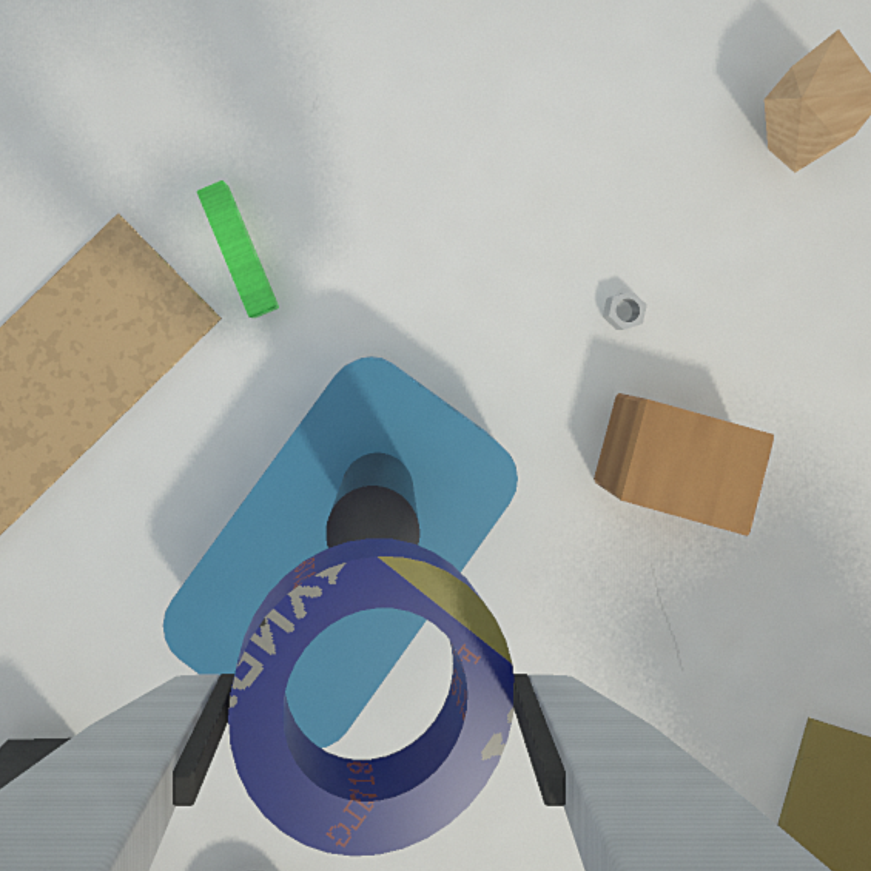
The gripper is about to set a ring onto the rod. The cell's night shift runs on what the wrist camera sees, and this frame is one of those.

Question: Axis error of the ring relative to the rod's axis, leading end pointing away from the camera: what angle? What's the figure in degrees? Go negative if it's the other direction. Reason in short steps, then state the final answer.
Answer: Leading end at (370, 671)
10 mm back along its center line: (380, 715)
If it were straight, that would be at (367, 717)
The difference has a component of 2.5 px toward the camera
At about 7.93 px/mm, that's 2.5 / 7.93 = 0.3 mm
Its back end leans asin(0.3 / 10) = 2° that way, so its leading end points away from the camera
Final answer: +2

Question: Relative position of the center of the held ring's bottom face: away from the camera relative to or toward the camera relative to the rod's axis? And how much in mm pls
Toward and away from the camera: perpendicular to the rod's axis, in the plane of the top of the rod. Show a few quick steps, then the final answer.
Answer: Leading end at (370, 671), rod at (372, 533)
Gap along the axis ≈ 23.2 mm
Pushed straight on, it lands at (375, 598)
Its miss has a component of 64.7 px away from the camera
Scale that way ≈ 5.35 px/mm
Offset = 64.7 / 5.35 = 12.1 mm
Final answer: Away, 12.1 mm
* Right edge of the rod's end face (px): (419, 537)
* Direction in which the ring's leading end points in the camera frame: [-0.16, 0.05, 0.99]
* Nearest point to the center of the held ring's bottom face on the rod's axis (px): (367, 587)
